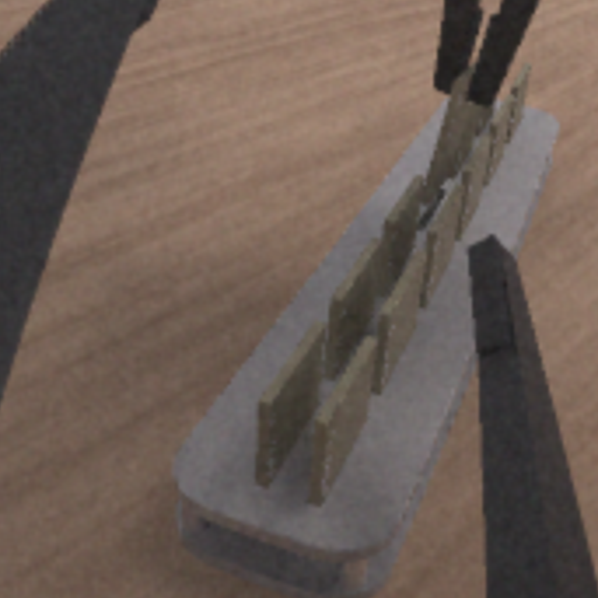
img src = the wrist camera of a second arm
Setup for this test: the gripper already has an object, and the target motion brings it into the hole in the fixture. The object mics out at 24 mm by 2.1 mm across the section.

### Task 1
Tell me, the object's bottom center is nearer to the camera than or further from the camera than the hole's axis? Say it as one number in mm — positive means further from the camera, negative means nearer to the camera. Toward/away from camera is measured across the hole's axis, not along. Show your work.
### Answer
Bottom at (434, 189), hole at (431, 209)
Gap along the axis ≈ 8.3 mm
Pushed straight in, it lands at (430, 217)
Its miss has a component of 8.7 px nearer to the camera
Scale that way ≈ 1.9 px/mm
Offset = 8.7 / 1.9 = 4.6 mm
Answer: -4.6
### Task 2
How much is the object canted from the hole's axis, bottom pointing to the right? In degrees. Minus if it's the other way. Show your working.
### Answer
Bottom at (434, 189)
30 mm back along its center line: (467, 78)
If it were straight, that would be at (451, 79)
The difference has a component of 15.2 px to the right
At about 4.16 px/mm, that's 15.2 / 4.16 = 3.7 mm
Its rear end leans asin(3.7 / 30) = 7° that way, so its bottom points to the left
Answer: -7
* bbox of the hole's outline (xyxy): [413, 188, 447, 232]
